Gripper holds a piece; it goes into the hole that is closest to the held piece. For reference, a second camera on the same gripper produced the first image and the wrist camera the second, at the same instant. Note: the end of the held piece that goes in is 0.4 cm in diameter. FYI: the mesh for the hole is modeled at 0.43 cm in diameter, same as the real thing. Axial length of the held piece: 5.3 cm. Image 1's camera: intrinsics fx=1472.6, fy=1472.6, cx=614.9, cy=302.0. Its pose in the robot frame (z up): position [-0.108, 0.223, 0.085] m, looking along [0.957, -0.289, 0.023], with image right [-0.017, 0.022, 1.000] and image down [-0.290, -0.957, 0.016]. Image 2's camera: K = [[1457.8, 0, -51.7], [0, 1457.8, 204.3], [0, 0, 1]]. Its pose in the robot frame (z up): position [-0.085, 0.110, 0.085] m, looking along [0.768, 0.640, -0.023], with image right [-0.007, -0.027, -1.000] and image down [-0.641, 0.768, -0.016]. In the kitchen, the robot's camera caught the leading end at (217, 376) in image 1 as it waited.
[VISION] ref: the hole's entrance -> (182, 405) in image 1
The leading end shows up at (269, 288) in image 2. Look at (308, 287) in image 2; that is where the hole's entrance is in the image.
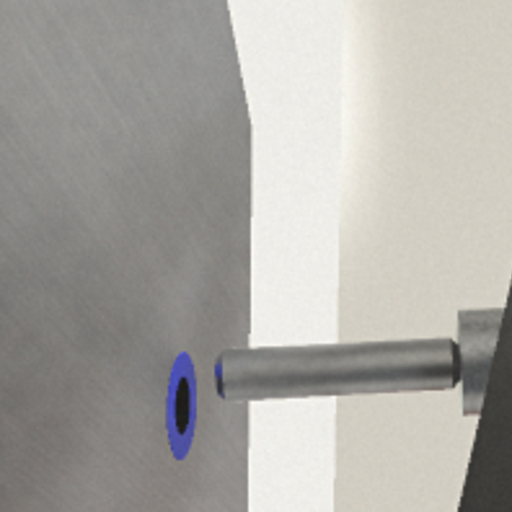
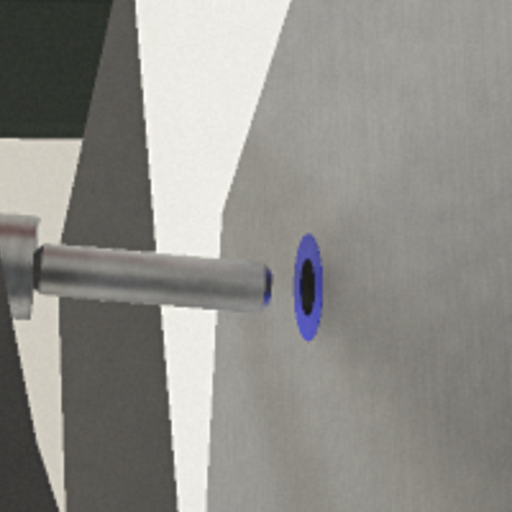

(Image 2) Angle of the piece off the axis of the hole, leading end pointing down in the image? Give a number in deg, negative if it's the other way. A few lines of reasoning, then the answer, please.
Leading end at (269, 288)
10 mm back along its center line: (137, 277)
If it were straight, that would be at (138, 286)
The difference has a component of 9.5 px up in the image
At about 13.07 px/mm, that's 9.5 / 13.07 = 0.7 mm
Its tail end leans asin(0.7 / 10) = 4° that way, so its leading end points down in the image
Answer: 4

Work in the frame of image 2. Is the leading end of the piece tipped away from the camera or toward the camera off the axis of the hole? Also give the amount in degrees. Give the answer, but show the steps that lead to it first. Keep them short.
If it were straight, the piece would be seen about 76° from end-on
It's seen about 83° from end-on
Its tail end leans 83 - 76 = 7° away from the camera, so its leading end points toward the camera
Answer: 7 degrees toward

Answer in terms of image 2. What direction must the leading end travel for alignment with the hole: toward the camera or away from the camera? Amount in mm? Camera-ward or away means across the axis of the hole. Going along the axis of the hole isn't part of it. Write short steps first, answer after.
Image 2: leading end at (269, 288), hole at (308, 287)
Image 1: leading end at (217, 376), hole at (182, 405)
Let g be the gap along the axis, d the offset away from image 2's camera, and s the offset downward in image 2
s ≈ 0.1 mm
In image 2 it looks 2.9 mm out along the axis: 0.97 g + 0.26 d = 2.9
In image 1 it looks -2.3 mm across the axis (down is positive): -0.9 d - 0.44 s = -2.3
Solving: g = 2.3 mm, d = 2.5 mm
Answer: 2.5 mm toward
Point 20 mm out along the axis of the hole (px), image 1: (453, 409)
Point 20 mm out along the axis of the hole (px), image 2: (40, 283)
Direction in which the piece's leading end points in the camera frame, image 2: [0.99, 0.08, -0.10]
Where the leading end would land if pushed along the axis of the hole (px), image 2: (299, 289)
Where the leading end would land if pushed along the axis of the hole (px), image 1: (186, 375)
